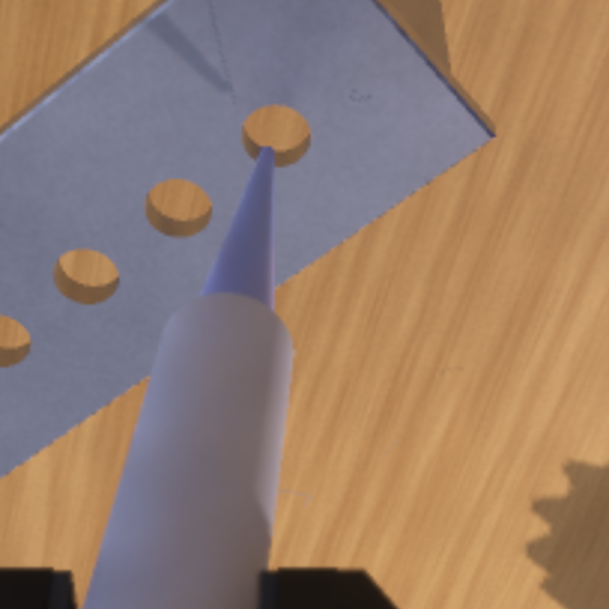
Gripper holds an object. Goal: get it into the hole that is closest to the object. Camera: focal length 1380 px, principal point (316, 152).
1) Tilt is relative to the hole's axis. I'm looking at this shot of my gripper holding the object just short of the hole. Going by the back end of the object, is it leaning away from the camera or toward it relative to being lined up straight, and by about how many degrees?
Toward the camera, 6°
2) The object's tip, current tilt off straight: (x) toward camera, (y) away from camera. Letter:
y
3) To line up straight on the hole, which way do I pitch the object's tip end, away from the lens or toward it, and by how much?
Toward the lens, 6°
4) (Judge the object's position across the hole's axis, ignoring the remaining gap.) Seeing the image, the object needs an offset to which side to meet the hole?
The right
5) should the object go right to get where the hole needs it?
yes
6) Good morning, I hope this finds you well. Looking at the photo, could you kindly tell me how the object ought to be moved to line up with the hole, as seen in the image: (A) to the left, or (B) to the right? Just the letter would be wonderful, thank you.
B
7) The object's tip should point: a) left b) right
a
